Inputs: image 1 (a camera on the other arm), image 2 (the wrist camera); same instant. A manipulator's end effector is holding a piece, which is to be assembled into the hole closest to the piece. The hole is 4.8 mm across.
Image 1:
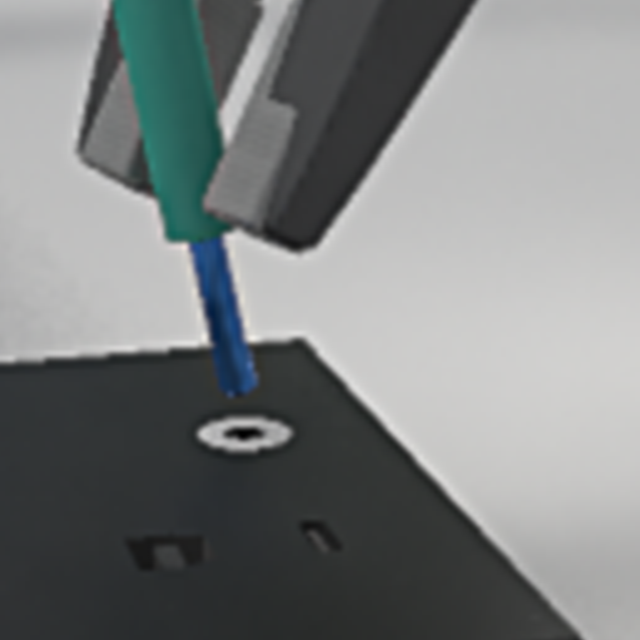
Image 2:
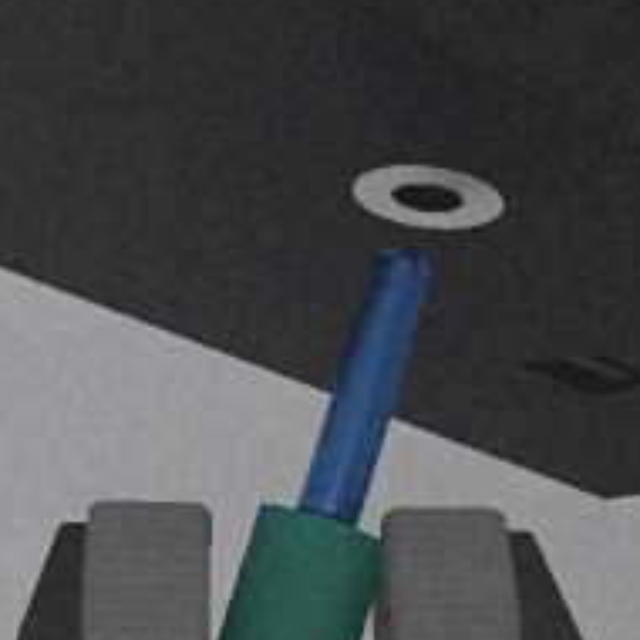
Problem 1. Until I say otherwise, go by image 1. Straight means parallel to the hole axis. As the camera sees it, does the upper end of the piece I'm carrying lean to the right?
No
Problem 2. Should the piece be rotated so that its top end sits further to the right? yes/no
yes
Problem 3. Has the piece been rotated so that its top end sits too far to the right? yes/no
no
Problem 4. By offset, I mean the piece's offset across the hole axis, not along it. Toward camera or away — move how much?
0.7 mm toward the camera.
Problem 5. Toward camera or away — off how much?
0.7 mm away from the camera.
